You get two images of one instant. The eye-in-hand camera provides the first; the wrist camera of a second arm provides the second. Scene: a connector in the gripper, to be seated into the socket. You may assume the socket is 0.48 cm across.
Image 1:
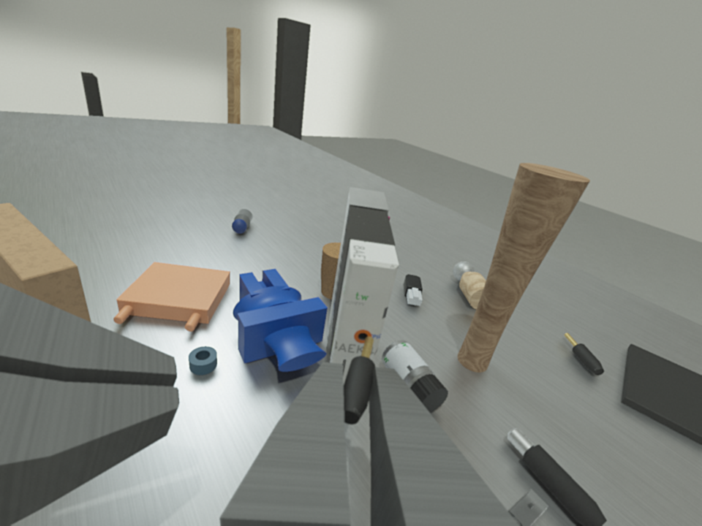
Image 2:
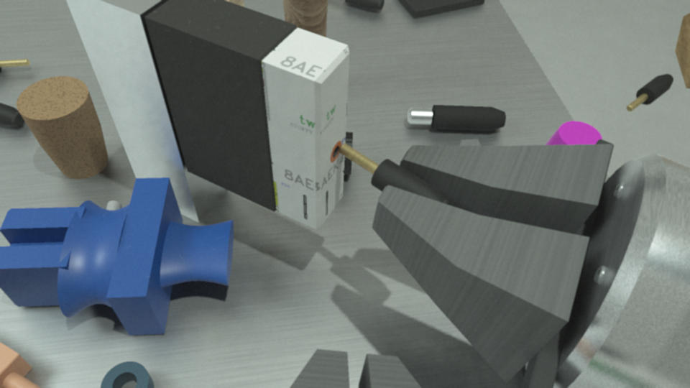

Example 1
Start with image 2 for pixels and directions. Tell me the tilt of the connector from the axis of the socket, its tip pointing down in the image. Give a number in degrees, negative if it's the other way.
-9

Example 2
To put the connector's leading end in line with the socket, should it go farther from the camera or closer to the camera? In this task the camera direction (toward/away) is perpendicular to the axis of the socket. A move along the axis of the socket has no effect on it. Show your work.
Image 2: tip at x=341, y=147, socket at x=335, y=151
Image 1: tip at x=369, y=339, socket at x=362, y=336
Let g be the gap along the axis, d the offset away from image 2's camera, and s the offset downward in image 2
s ≈ -2.1 mm
In image 2 it looks 1.3 mm out along the axis: 0.95 g + 0.33 d = 1.3
In image 1 it looks 3.2 mm across the axis (right is positive): 0.5 d - 0.87 s = 3.2
Solving: g = 0.4 mm, d = 2.7 mm
=> closer

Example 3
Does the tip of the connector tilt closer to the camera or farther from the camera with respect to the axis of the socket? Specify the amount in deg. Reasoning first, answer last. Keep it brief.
If it were straight, the connector would be seen about 71° from end-on
It's seen about 64° from end-on
Its rear end leans 71 - 64 = 7° closer to the camera, so its tip points farther from the camera
=> farther, 7°
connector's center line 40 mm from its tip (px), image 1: x=352, y=407
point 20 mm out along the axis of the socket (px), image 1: x=364, y=368
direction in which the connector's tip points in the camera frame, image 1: [0.21, -0.44, 0.87]
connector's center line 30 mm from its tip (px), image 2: x=408, y=189
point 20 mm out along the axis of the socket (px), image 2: x=386, y=172
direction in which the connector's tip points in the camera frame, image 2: [-0.76, -0.51, 0.39]
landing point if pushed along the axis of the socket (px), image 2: x=340, y=147
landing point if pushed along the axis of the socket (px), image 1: x=369, y=338

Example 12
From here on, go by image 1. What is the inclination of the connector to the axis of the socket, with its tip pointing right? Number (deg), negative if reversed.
+12

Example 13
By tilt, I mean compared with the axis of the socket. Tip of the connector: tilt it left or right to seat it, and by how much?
Left by 12°
